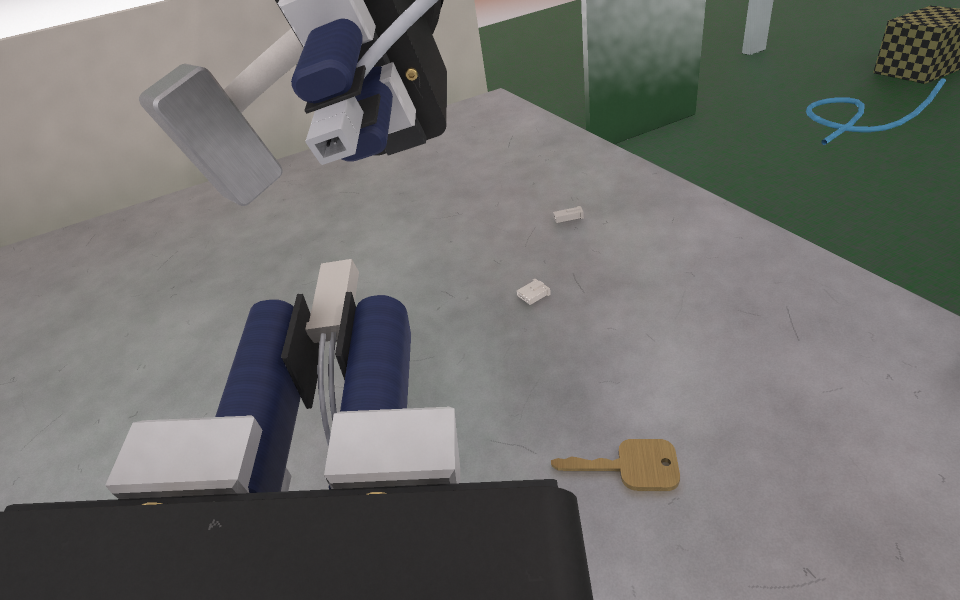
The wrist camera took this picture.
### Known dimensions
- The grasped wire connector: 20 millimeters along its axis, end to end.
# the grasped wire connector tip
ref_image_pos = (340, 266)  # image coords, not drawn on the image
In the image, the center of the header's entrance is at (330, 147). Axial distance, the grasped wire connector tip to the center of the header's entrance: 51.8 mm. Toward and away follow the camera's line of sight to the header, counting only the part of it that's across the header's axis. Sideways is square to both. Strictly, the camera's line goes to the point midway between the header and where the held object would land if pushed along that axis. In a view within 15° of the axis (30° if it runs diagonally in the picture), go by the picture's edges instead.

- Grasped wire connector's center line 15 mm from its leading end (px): (332, 314)
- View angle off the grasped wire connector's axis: 49.2 degrees
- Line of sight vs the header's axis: 35.7 degrees
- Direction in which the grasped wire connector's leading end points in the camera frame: [-0.03, -0.78, 0.62]
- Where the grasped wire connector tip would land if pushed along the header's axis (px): (362, 147)
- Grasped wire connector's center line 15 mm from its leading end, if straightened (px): (331, 313)
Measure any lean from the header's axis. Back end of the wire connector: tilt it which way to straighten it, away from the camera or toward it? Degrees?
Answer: Toward the camera, 2.1°
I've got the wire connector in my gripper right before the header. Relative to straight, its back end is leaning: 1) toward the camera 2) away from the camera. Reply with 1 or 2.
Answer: 2
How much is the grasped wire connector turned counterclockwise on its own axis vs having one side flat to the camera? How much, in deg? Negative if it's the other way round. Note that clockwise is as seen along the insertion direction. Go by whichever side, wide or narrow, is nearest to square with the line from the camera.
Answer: 28.3
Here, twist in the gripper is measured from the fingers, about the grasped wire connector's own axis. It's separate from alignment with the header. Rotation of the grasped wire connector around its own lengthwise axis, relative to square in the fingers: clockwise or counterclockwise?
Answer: Counterclockwise
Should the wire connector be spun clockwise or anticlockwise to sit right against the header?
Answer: anticlockwise
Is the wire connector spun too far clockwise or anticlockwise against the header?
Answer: clockwise
